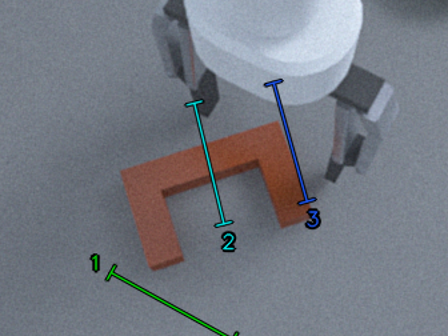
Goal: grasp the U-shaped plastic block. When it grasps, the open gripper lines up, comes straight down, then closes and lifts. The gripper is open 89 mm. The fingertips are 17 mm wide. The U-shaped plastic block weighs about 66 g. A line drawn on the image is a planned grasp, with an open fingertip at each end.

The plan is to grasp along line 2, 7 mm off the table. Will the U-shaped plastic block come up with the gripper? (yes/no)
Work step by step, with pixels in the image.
Open fingertips: (194, 103) and (223, 223)
Way in: clear.
The fingers overlap it by 10 mm from their tips.
Width at the pads: 22 mm
Once gripped, the pads press on it head-on.
Weight: about 66 g
Center of mass: (213, 184), 16 mm horizontally from the middle of where it's gripped
The pads can hold that.
Answer: yes
